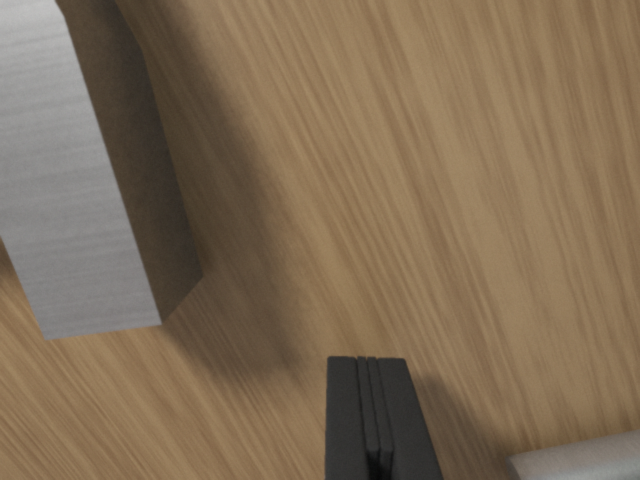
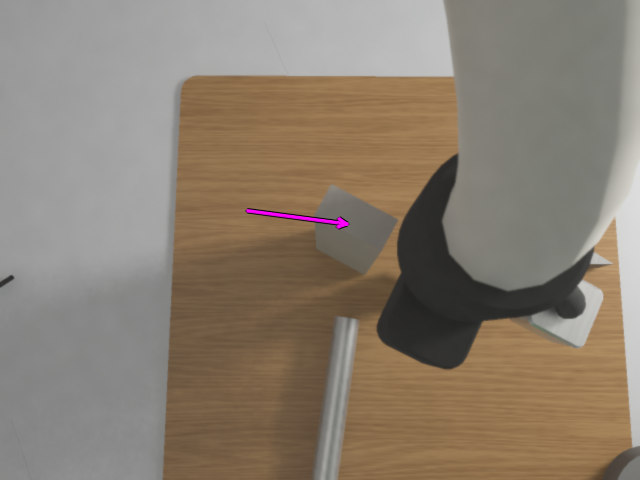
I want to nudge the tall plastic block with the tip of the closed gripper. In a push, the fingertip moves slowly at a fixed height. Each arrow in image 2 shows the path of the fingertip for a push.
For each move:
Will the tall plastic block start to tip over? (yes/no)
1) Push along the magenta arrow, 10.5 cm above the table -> yes
